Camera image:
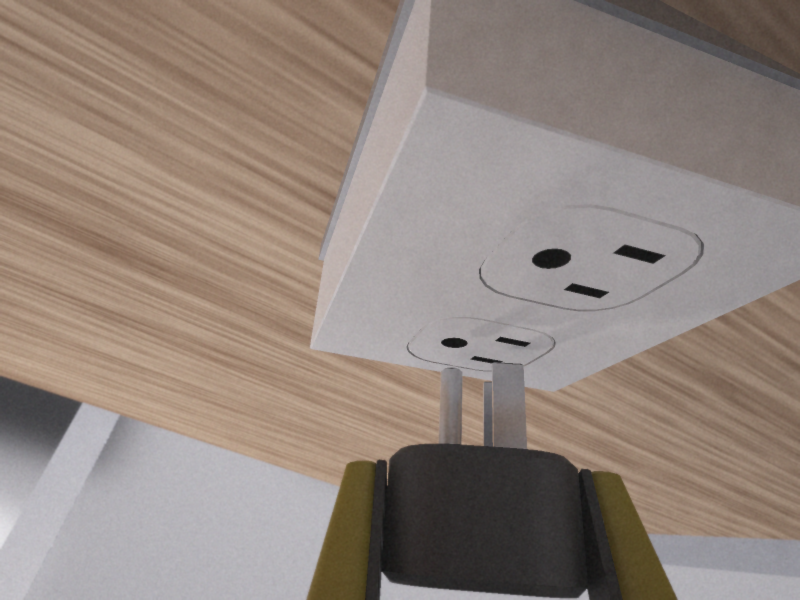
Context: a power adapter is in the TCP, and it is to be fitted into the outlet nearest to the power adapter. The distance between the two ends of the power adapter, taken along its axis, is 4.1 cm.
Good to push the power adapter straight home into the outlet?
No. Twist the power adapter 18° clockwise, as seen from its tail end. Then push it straight in.

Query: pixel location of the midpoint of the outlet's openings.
x=478, y=347

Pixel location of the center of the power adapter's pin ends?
x=478, y=372

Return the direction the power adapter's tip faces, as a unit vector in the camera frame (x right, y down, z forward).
[0.07, -0.89, 0.45]

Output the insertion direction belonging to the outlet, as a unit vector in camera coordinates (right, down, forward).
[0.07, -0.89, 0.45]

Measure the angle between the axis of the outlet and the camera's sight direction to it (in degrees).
68

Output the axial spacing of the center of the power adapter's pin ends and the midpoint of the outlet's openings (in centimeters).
0.58

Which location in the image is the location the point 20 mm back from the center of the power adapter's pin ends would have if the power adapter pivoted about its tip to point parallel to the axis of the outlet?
x=478, y=466

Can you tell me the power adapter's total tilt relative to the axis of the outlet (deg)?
0
